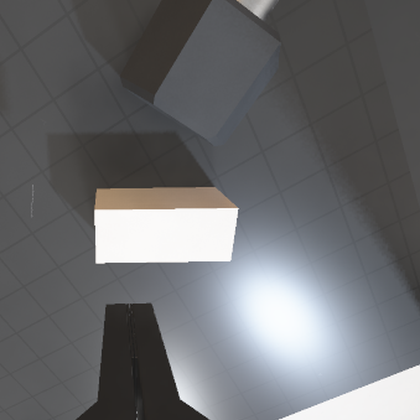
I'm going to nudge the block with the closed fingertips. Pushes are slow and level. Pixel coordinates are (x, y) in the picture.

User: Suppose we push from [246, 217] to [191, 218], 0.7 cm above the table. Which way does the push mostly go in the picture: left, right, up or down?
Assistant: left

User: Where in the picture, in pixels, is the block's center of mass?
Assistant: [159, 222]

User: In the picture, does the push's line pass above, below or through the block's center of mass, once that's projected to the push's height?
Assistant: Through it

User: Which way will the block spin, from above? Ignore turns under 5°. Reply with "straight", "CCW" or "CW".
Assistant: straight
